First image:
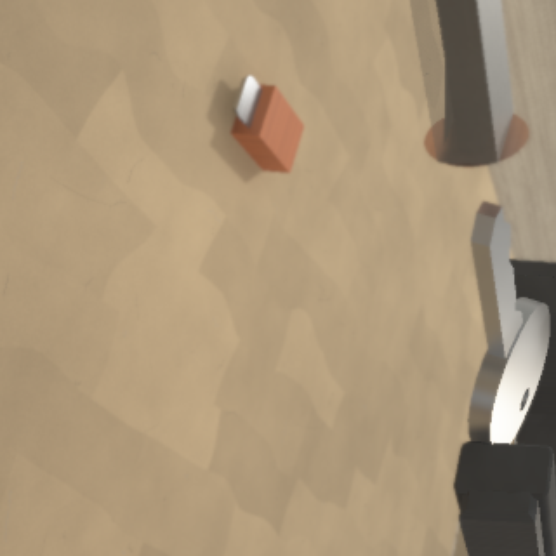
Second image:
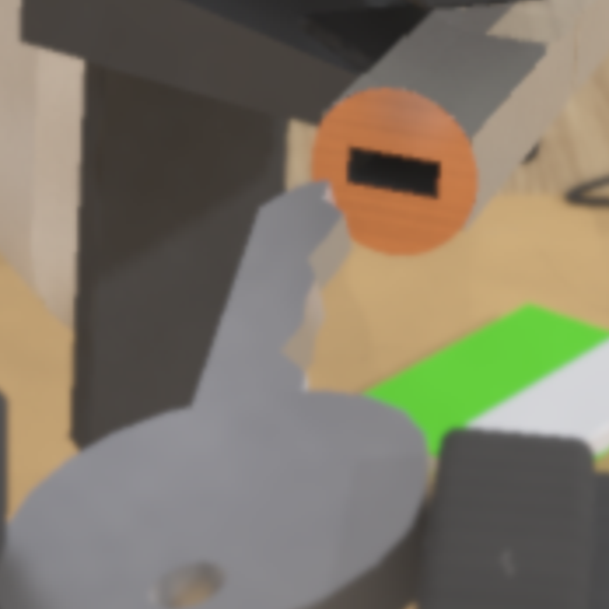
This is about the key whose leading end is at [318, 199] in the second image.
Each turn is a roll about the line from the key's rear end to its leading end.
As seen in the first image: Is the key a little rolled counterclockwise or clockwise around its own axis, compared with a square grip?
clockwise
